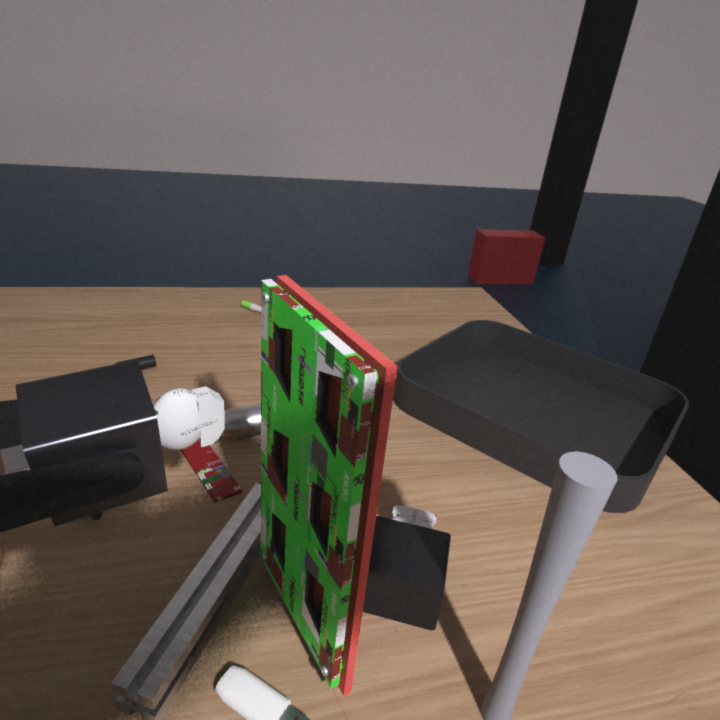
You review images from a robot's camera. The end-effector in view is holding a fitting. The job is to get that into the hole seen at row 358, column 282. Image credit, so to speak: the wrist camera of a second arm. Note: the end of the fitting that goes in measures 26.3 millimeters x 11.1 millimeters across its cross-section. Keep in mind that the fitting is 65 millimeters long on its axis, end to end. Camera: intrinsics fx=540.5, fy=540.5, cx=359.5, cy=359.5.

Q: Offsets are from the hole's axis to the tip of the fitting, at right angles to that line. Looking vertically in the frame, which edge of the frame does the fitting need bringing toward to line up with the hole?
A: The top edge

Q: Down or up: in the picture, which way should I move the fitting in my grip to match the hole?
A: up

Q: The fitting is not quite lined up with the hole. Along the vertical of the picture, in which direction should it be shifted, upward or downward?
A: Upward

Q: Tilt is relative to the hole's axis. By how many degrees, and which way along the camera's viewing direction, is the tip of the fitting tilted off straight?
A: 3° toward the camera

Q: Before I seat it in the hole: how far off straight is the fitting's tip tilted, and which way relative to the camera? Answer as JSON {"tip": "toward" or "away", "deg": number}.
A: {"tip": "toward", "deg": 3}

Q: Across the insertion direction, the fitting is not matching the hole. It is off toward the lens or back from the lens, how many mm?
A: Back from the lens, 12 mm.

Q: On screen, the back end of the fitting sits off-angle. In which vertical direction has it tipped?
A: Down

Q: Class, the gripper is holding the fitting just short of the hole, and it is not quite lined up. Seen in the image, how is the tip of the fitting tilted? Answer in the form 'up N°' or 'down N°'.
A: up 2°
